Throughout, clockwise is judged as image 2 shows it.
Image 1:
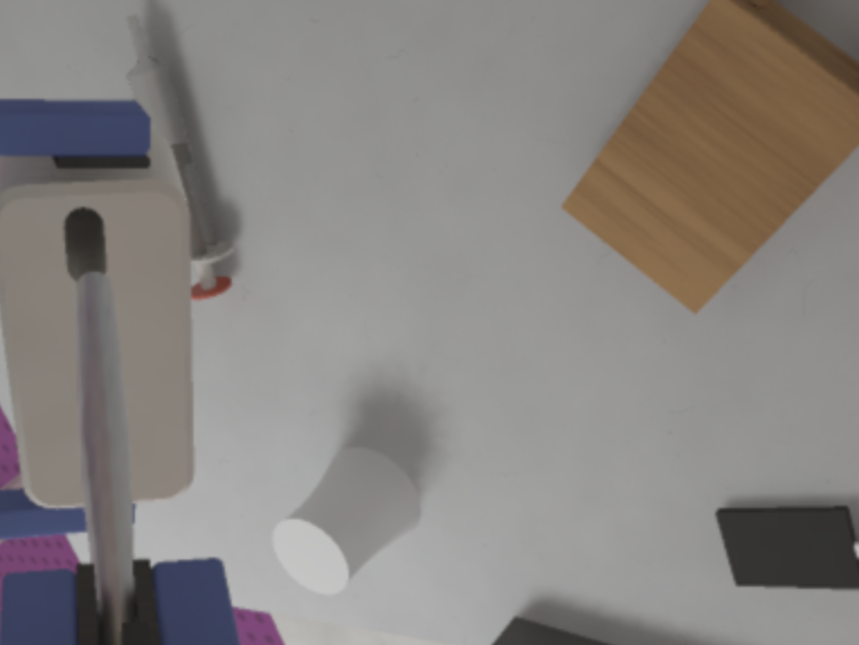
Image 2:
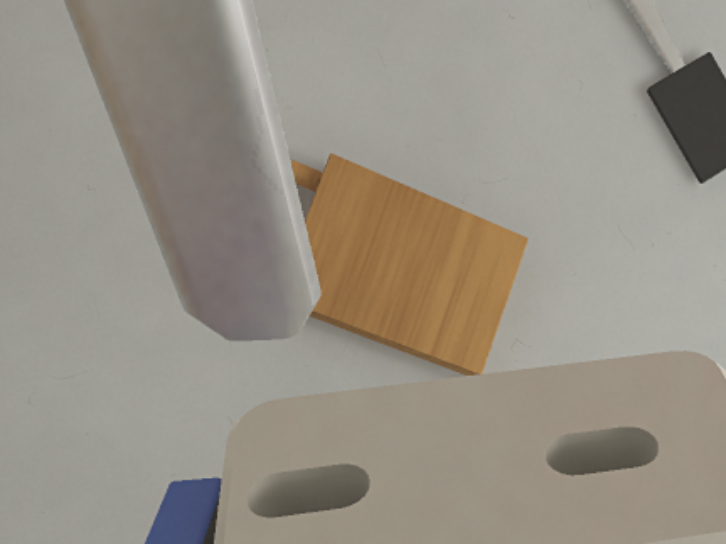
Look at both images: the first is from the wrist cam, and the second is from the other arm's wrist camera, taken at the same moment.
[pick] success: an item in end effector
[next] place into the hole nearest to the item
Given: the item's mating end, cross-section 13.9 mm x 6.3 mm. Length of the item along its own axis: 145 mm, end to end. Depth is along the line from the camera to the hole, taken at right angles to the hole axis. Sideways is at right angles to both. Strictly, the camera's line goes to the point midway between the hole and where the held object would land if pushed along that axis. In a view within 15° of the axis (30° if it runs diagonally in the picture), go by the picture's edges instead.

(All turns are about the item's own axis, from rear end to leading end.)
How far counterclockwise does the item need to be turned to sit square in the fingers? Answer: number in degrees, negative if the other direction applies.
+6
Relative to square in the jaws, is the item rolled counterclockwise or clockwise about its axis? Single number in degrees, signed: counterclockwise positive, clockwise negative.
-6
